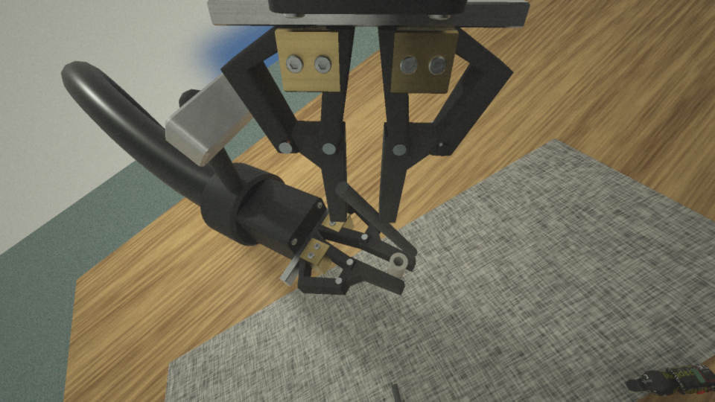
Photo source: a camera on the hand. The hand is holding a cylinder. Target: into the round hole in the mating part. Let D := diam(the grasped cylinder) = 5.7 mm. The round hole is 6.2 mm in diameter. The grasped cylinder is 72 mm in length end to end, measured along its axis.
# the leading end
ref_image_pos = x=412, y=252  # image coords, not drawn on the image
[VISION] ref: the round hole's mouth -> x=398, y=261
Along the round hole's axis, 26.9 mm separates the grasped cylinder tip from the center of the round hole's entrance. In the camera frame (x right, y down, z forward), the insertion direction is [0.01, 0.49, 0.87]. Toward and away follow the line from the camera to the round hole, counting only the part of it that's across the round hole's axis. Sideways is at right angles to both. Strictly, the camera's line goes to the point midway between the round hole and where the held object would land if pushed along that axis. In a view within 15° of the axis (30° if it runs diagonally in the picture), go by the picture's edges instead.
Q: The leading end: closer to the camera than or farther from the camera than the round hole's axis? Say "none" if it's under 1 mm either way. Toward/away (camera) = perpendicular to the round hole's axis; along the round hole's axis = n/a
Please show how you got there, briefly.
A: Leading end at x=412, y=252, round hole at x=398, y=261
Gap along the axis ≈ 26.9 mm
Pushed straight in, it lands at x=406, y=267
Its miss has a component of 2.4 px closer to the camera
Scale that way ≈ 1.51 px/mm
Offset = 2.4 / 1.51 = 1.6 mm
Answer: closer

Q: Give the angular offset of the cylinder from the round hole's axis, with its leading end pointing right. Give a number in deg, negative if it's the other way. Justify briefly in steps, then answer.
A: Leading end at x=412, y=252
50 mm back along its center line: x=369, y=213
If it were straight, that would be at x=430, y=211
The difference has a component of 56.3 px left
At about 2.38 px/mm, that's 56.3 / 2.38 = 23.7 mm
Its tail end leans asin(23.7 / 50) = 28° that way, so its leading end points right
Answer: 28

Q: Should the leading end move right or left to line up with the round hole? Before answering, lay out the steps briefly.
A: Leading end at x=412, y=252, round hole at x=398, y=261
Gap along the axis ≈ 26.9 mm
Pushed straight in, it lands at x=406, y=267
Its miss has a component of 9.1 px right
Scale that way ≈ 1.62 px/mm
Offset = 9.1 / 1.62 = 5.6 mm
Answer: left
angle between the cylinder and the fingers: 34°
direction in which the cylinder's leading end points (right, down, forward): [0.50, 0.46, 0.73]
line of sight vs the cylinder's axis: 29°
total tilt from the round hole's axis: 30°
